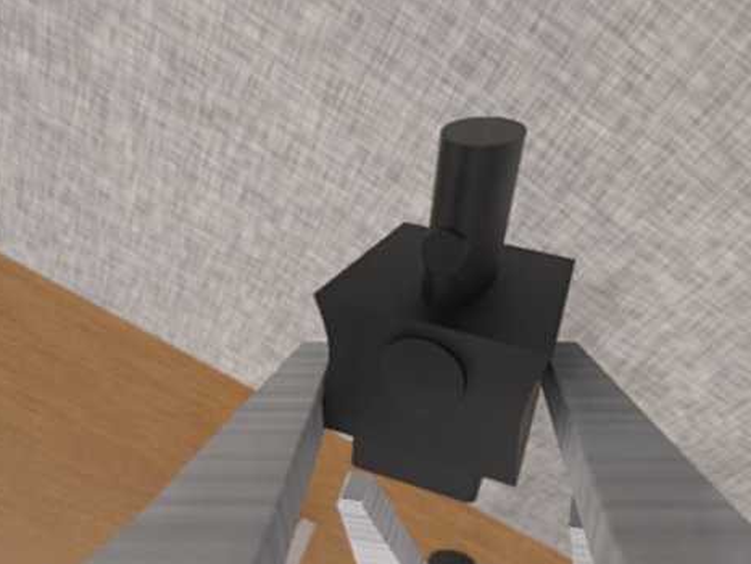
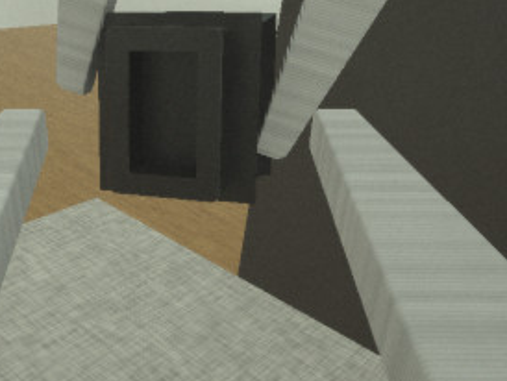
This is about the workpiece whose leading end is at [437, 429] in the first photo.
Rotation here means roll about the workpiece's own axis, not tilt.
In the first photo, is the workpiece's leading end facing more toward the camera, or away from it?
Away
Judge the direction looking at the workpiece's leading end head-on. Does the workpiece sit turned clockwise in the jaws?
No
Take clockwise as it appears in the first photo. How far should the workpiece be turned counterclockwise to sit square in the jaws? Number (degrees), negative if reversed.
17
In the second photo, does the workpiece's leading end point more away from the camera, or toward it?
Toward
